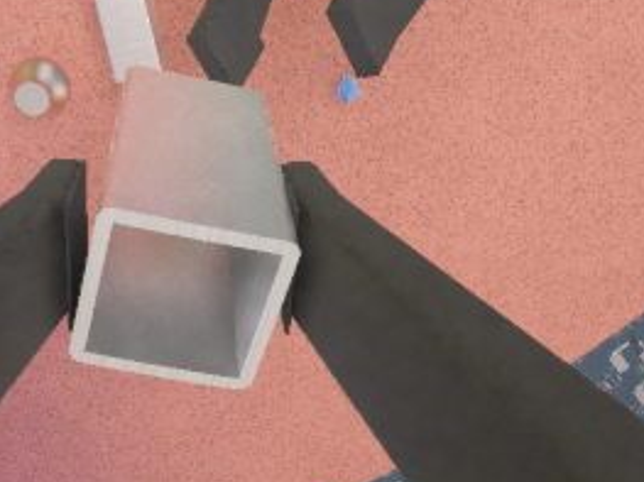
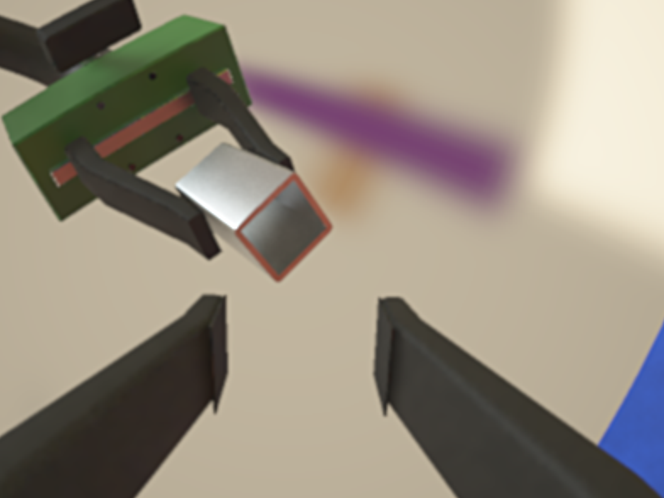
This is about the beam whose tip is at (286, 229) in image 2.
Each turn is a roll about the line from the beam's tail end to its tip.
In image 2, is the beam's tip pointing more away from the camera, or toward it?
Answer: toward
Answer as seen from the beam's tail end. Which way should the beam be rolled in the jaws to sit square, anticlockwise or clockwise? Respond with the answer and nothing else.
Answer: anticlockwise
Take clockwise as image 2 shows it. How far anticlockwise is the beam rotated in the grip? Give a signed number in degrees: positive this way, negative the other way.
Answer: +12
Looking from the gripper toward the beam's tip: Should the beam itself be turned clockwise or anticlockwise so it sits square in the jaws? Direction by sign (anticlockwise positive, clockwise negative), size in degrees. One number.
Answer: +12
